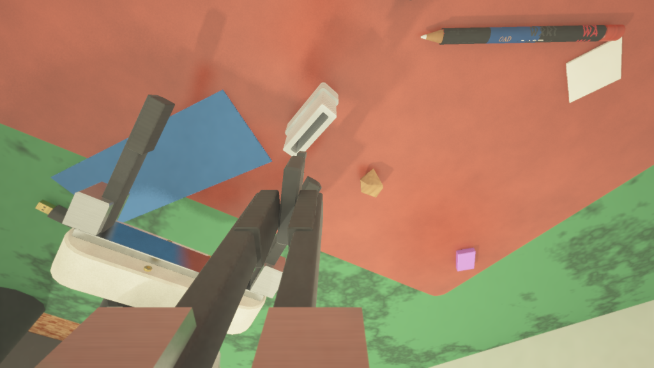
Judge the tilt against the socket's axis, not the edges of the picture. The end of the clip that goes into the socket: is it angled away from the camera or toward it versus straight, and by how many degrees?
Away from the camera, 16°

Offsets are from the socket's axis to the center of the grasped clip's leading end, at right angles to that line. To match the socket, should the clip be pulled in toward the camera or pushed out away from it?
Pulled in

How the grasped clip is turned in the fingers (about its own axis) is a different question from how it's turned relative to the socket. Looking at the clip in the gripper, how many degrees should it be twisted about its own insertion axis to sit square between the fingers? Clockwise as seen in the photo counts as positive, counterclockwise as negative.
-9°

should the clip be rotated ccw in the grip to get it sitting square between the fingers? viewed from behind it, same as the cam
yes

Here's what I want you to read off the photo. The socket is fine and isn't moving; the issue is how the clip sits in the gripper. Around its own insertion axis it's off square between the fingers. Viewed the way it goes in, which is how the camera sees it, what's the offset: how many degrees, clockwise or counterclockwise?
9 degrees clockwise

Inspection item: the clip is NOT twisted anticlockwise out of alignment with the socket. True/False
False

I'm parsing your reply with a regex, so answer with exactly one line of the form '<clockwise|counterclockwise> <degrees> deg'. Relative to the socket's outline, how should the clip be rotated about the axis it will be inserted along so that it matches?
clockwise 32 deg

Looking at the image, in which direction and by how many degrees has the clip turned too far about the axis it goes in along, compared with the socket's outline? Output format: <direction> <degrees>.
counterclockwise 32

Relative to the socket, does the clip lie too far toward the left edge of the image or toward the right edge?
It lies too far toward the left edge.

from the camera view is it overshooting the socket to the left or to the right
to the left

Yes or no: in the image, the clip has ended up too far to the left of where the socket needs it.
Yes

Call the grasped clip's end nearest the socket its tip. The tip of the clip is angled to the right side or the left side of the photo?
It is angled to the right side.
